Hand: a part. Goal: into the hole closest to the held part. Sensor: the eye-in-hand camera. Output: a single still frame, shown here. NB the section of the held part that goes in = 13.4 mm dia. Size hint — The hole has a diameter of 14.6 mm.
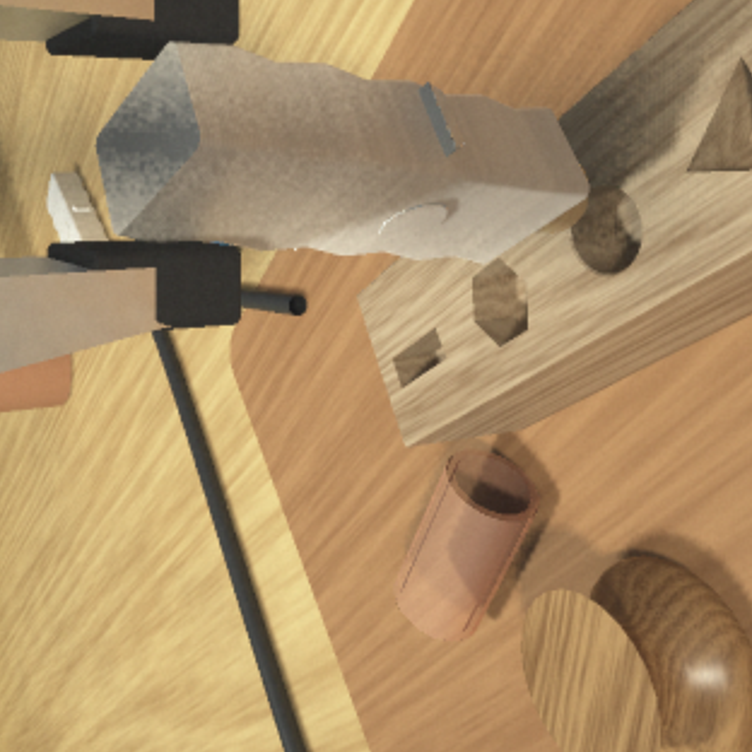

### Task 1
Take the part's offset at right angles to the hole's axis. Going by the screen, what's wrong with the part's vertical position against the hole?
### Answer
It's high
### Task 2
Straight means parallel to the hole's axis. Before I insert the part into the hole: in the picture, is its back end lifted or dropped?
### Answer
Lifted
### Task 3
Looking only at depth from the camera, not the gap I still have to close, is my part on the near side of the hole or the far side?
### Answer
It's on the far side.
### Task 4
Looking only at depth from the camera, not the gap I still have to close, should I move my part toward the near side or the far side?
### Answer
Toward the near side.
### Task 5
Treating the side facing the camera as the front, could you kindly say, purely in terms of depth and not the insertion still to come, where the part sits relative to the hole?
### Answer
Behind it
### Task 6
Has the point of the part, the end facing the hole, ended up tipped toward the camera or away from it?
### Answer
Away from it
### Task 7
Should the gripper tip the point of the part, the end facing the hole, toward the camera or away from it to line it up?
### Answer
Toward the camera
